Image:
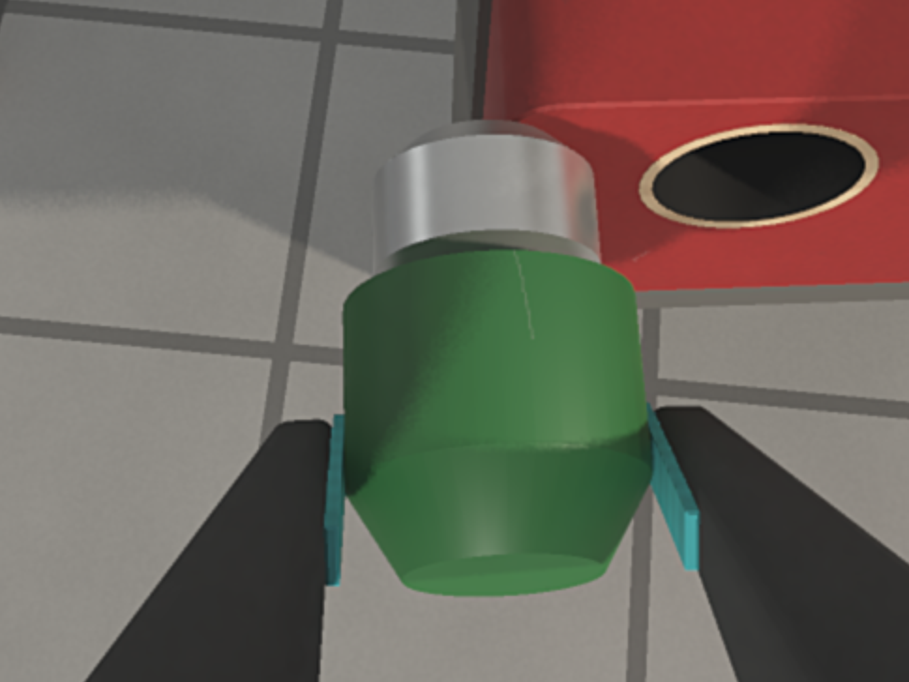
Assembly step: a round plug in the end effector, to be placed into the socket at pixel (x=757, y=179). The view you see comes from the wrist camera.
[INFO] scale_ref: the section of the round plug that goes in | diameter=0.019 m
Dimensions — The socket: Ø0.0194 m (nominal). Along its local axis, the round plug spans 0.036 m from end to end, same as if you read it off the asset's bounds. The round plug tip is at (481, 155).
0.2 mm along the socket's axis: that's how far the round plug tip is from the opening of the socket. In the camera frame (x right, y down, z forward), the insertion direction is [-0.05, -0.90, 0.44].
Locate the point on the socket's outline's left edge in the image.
(651, 189)
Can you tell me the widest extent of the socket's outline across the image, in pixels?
215
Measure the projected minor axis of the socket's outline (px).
88
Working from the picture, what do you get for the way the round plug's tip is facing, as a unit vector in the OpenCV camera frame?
[-0.05, -0.90, 0.44]
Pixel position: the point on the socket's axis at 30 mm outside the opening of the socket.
(802, 505)
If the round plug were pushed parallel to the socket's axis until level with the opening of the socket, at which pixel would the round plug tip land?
(481, 153)
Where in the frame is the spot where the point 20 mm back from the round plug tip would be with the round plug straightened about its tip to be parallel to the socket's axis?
(493, 376)
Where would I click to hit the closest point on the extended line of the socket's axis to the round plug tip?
(758, 180)
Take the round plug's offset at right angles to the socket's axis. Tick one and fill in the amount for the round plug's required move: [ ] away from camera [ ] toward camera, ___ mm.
Away from camera, 11 mm
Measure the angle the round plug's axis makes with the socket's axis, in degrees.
0
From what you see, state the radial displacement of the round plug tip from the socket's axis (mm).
26
